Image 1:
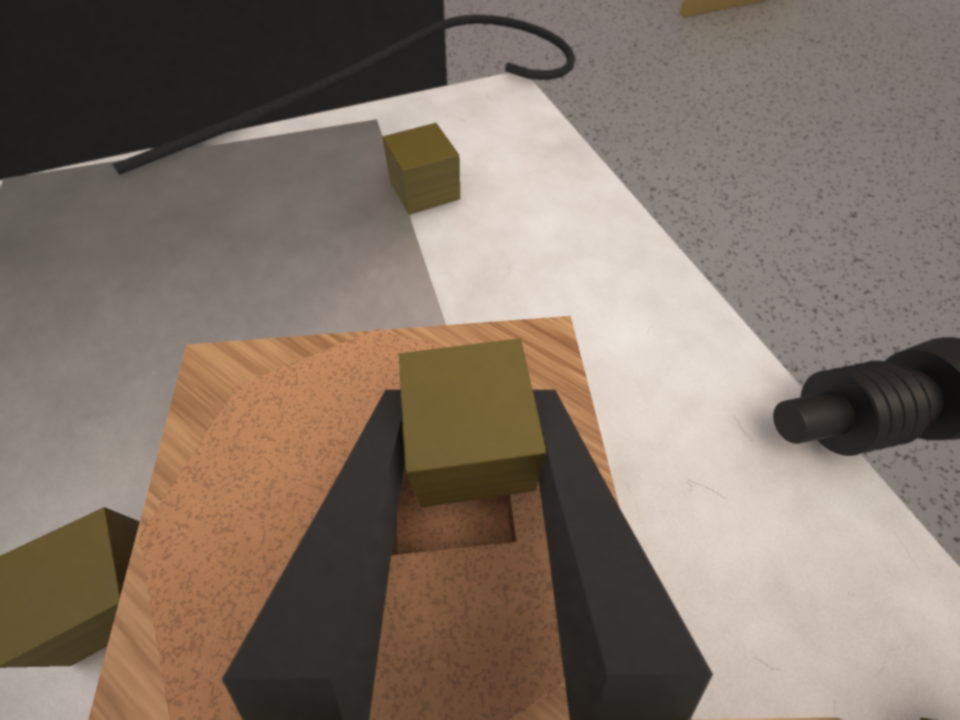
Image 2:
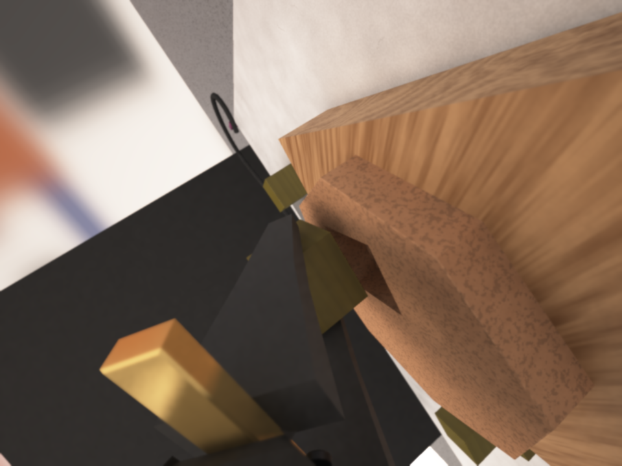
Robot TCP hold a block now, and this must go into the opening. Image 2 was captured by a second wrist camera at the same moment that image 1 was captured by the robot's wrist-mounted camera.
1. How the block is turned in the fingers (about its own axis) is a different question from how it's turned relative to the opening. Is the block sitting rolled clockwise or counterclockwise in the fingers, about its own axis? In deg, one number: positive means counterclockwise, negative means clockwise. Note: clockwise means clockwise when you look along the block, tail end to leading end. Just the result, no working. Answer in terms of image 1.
+8

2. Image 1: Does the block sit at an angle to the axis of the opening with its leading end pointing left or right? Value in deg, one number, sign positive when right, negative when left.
+2

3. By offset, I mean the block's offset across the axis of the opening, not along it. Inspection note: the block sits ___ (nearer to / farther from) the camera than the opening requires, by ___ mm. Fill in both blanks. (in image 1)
Farther from, 10.6 mm

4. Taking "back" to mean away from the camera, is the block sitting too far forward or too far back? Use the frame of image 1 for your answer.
too far back

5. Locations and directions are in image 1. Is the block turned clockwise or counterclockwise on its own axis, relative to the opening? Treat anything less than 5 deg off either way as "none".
none

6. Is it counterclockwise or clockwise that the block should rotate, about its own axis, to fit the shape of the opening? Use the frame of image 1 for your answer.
Clockwise

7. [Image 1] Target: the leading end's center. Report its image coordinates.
[471, 445]

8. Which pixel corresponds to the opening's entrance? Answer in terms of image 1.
[450, 486]

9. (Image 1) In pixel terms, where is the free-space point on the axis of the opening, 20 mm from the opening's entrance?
[447, 464]

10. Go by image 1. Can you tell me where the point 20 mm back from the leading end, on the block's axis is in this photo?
[469, 417]

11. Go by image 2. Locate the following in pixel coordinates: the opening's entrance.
[360, 267]

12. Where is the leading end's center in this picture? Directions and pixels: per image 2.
[332, 254]

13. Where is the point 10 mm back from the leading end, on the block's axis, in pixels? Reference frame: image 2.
[314, 268]

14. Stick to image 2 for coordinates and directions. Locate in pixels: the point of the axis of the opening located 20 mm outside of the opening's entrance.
[323, 296]

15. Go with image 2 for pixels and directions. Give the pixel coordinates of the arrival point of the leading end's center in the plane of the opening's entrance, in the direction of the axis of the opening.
[341, 247]

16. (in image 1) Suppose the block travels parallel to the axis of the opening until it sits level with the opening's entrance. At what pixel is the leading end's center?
[471, 452]

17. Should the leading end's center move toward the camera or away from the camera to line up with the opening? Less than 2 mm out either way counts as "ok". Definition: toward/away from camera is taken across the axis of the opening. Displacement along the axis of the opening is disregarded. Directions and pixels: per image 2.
Toward

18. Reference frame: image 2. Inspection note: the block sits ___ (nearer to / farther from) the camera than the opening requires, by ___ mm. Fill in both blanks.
Farther from, 4.9 mm
